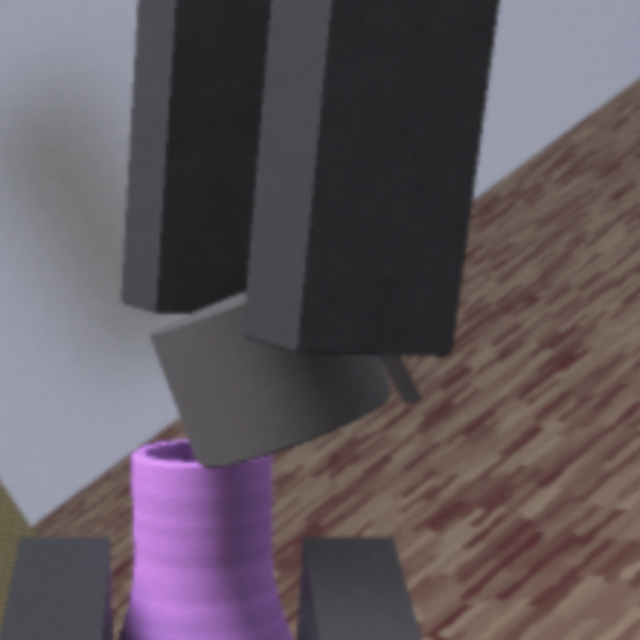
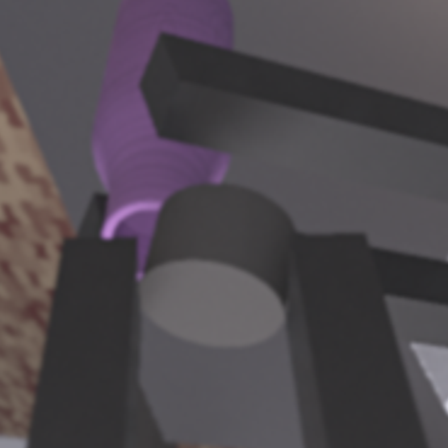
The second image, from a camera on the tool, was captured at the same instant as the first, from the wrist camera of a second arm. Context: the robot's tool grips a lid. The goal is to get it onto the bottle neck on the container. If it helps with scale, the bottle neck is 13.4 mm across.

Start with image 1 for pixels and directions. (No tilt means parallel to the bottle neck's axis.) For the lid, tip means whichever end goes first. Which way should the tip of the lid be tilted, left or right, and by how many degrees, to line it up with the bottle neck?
Left, 19 degrees

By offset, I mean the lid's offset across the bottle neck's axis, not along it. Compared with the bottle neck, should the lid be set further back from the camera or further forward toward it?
Further back

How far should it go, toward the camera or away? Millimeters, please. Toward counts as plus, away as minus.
-7.2 mm

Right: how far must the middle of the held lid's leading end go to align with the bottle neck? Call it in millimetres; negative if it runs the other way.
-8.6

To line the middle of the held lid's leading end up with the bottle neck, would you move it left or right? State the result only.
left
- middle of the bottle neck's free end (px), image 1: (201, 451)
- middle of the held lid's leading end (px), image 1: (294, 429)
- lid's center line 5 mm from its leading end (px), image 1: (275, 377)
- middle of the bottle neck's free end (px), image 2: (151, 243)
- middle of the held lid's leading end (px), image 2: (226, 228)
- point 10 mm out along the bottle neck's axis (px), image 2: (146, 287)
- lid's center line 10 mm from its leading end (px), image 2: (213, 290)
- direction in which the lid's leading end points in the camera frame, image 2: [0.20, -0.81, 0.54]
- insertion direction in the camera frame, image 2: [0.05, -0.62, 0.78]
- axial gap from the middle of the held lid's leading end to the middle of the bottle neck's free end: 3.1 mm
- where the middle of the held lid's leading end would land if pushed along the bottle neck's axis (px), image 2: (226, 215)
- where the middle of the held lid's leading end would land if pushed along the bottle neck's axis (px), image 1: (294, 464)

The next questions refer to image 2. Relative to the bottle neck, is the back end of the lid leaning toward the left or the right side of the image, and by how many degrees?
Toward the left side, 8 degrees

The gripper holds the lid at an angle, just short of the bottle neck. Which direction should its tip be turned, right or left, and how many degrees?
Left, 8 degrees
